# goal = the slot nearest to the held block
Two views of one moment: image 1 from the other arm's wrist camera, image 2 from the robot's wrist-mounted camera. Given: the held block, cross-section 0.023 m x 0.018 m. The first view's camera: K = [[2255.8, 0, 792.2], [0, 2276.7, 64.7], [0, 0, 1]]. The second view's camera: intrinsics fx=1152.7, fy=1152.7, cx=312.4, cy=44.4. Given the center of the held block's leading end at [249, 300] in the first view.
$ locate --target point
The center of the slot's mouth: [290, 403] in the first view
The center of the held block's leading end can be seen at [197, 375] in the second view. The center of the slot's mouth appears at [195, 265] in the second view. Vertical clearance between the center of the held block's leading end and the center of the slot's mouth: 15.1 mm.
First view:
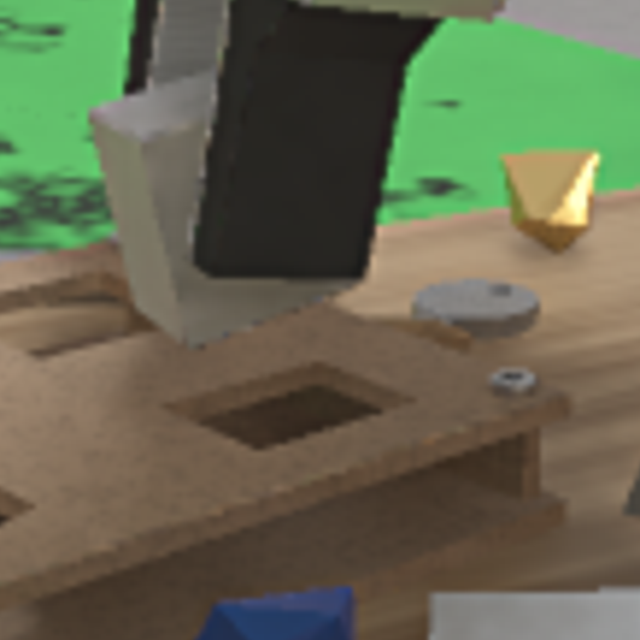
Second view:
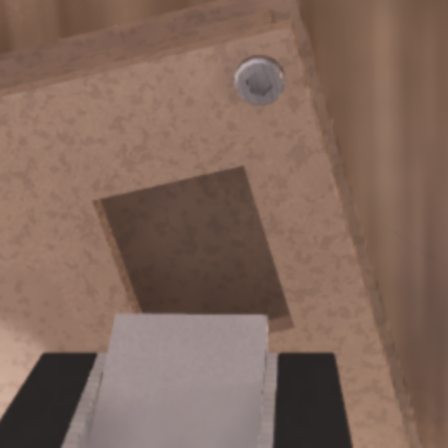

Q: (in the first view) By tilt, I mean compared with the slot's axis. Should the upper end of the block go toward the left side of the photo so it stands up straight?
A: No
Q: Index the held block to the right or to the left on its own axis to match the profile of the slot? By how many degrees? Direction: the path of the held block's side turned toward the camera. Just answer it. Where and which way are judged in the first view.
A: right, 15°
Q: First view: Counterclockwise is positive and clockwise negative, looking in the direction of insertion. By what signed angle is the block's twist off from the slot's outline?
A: -15°
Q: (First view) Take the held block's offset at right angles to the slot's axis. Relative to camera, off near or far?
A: Near
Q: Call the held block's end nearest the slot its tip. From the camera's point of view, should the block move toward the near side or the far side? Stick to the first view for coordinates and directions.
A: Toward the far side.
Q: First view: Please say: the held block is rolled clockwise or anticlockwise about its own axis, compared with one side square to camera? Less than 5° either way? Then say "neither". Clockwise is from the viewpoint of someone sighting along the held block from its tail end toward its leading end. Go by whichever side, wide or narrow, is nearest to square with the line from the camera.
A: anticlockwise
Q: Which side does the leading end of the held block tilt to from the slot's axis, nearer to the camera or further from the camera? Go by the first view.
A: further
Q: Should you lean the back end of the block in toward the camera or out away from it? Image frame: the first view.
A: away
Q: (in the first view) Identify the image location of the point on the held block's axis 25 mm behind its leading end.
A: [206, 112]
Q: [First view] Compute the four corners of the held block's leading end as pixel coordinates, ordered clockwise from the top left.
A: [144, 312], [301, 253], [356, 287], [193, 350]
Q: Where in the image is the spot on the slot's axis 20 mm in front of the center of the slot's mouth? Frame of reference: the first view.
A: [292, 252]
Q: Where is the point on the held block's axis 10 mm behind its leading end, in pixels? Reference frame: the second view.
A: [189, 443]
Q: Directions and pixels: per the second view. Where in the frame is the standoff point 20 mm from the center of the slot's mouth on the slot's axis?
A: [179, 357]
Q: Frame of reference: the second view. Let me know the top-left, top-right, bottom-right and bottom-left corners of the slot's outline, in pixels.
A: [91, 200], [243, 165], [294, 328], [150, 359]
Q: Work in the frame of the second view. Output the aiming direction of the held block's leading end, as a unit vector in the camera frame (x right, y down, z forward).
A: [0.01, -0.56, 0.83]
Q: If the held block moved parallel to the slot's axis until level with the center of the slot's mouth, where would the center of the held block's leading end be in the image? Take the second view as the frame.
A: [208, 305]
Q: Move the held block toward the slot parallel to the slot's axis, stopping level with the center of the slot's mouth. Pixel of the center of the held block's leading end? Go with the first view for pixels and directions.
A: [249, 415]
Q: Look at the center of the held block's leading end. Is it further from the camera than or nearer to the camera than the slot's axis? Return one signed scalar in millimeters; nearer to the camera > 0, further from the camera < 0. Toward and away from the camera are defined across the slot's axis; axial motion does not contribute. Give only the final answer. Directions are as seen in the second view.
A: -6
